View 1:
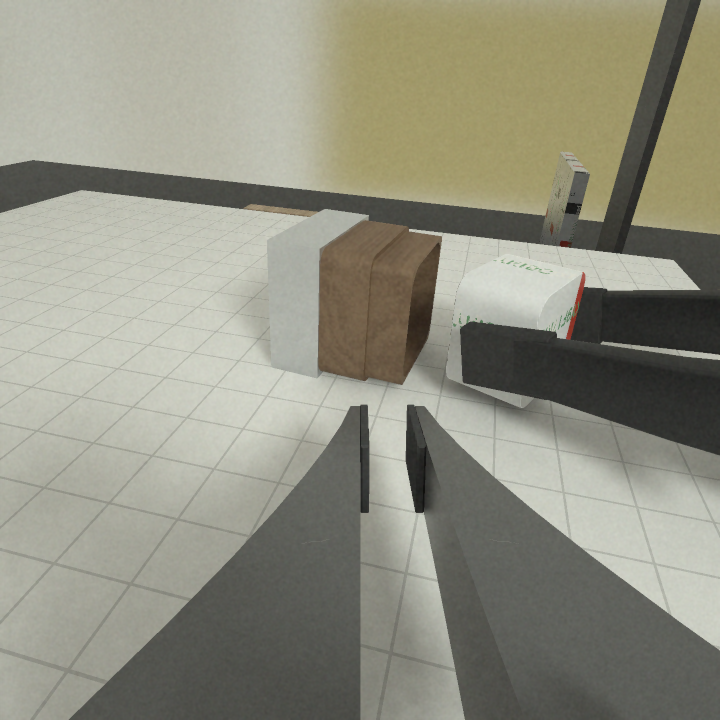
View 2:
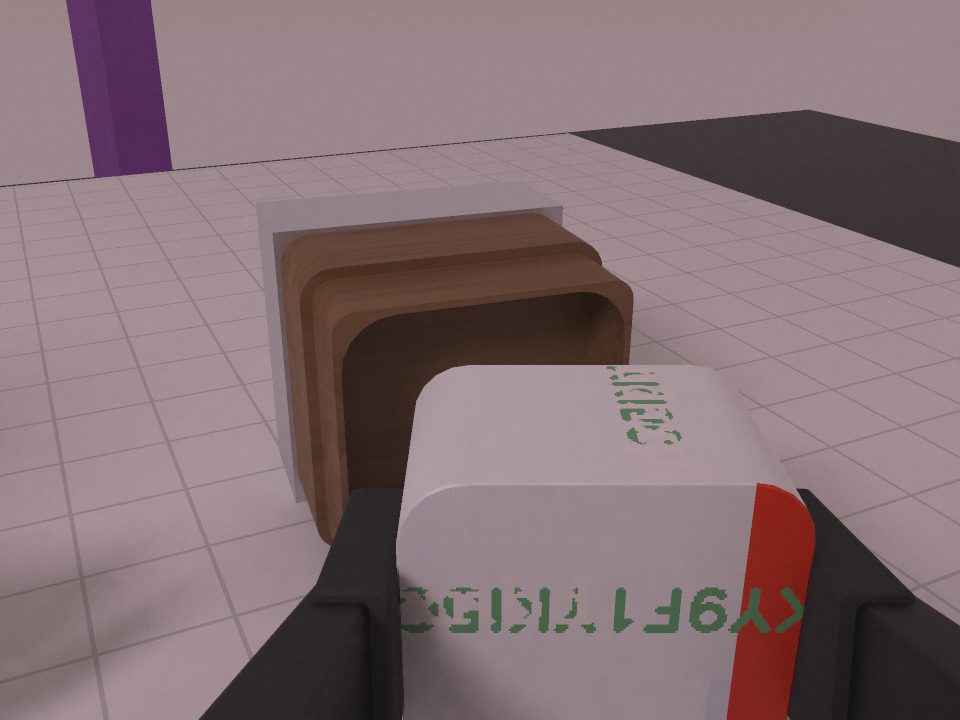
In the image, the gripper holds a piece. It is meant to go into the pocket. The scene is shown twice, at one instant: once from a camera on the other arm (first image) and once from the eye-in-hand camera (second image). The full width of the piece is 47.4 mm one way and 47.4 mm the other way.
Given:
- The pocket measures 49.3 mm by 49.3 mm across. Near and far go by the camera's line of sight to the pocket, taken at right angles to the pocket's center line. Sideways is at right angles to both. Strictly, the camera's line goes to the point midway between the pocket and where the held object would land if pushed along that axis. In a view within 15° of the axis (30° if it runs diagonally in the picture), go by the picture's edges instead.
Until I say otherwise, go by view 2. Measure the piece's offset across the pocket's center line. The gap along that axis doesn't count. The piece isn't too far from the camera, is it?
Yes, it is.

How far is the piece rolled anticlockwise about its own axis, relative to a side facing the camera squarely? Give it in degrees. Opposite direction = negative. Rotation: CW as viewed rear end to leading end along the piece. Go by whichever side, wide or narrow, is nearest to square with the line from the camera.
-10

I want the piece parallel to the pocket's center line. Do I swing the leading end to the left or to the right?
Left

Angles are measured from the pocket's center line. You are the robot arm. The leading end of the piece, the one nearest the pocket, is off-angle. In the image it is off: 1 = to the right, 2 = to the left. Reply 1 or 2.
1

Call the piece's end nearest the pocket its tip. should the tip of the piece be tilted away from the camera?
no

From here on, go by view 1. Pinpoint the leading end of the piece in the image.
(478, 315)

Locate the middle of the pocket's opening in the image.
(422, 308)

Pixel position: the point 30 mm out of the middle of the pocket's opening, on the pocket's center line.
(492, 321)

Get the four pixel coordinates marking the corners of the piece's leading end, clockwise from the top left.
(457, 276), (512, 249), (495, 346), (443, 384)

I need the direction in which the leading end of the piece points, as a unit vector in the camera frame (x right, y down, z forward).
[-0.77, -0.33, 0.54]

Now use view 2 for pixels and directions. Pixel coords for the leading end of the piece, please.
(574, 508)

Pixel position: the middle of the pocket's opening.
(489, 438)

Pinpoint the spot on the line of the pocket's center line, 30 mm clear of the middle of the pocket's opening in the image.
(561, 534)

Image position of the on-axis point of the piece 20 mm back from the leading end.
(587, 589)

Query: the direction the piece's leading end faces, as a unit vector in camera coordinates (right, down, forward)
[0.00, -0.39, 0.92]

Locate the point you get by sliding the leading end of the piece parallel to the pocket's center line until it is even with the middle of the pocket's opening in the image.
(516, 437)

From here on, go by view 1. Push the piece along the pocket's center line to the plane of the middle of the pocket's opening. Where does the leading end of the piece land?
(424, 305)

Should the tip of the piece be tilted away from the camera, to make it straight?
No

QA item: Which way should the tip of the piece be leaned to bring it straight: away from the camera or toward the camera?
The tip should be leaned 19° toward the camera.
